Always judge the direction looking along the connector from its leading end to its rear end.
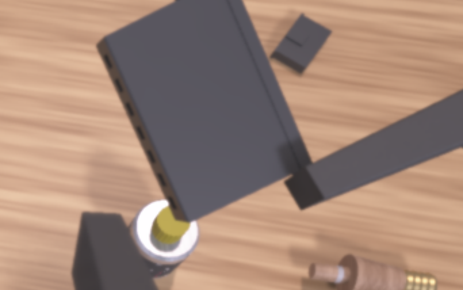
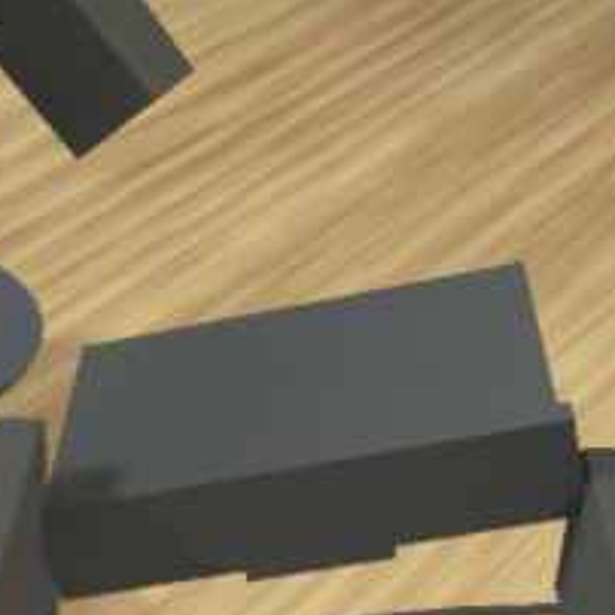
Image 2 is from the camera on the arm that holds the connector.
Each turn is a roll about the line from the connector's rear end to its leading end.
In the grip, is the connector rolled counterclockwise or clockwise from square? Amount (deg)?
16 degrees clockwise

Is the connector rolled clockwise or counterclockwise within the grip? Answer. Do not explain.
Clockwise
